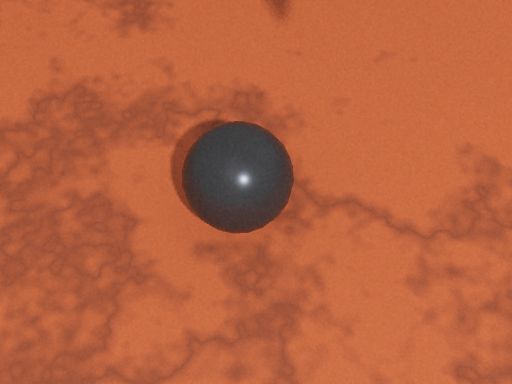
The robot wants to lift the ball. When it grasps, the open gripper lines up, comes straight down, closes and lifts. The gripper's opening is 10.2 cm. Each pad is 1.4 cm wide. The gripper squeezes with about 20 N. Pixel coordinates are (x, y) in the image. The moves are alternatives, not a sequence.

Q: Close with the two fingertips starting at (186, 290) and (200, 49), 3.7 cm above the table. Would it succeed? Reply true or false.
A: false

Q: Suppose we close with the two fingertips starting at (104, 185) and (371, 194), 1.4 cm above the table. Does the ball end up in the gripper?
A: Yes

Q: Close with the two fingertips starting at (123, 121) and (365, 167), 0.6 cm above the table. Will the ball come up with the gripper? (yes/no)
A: no
